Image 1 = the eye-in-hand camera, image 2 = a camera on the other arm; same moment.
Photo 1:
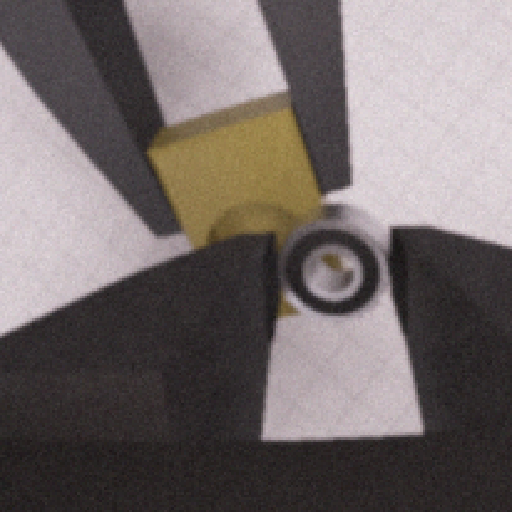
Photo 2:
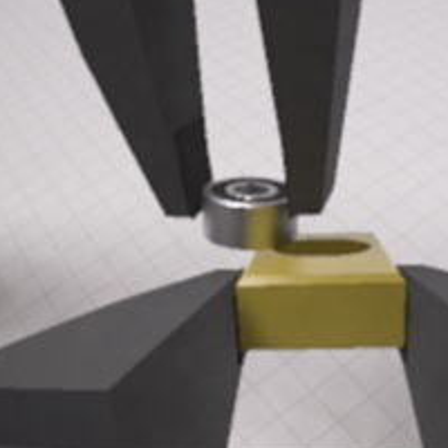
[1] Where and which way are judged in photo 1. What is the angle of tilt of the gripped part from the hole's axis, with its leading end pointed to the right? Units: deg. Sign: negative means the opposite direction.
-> 9
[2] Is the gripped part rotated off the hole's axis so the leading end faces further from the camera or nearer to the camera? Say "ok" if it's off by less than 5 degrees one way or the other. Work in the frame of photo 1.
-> further
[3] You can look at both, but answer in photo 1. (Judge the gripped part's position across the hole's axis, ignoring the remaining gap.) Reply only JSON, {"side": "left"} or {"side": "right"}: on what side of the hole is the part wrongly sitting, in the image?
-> {"side": "right"}
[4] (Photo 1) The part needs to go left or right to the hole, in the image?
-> Left
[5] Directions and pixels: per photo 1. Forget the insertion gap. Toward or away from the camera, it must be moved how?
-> Away from the camera
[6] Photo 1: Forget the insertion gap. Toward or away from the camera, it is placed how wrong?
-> Too much toward the camera
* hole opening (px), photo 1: (258, 248)
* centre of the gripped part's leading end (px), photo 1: (338, 252)
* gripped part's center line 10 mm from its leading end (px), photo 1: (333, 270)
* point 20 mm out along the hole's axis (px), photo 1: (252, 298)
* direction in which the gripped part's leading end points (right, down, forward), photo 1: [0.15, -0.44, 0.89]
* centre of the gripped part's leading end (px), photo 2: (250, 231)
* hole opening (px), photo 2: (321, 246)
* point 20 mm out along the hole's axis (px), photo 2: (320, 169)
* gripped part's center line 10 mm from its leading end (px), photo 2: (251, 196)
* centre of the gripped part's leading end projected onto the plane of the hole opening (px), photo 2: (251, 245)
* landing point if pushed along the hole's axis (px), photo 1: (338, 244)
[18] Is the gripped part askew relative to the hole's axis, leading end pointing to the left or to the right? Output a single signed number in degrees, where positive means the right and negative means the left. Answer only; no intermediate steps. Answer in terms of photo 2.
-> -5
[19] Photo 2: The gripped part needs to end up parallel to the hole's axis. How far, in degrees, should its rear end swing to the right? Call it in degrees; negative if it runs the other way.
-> -5
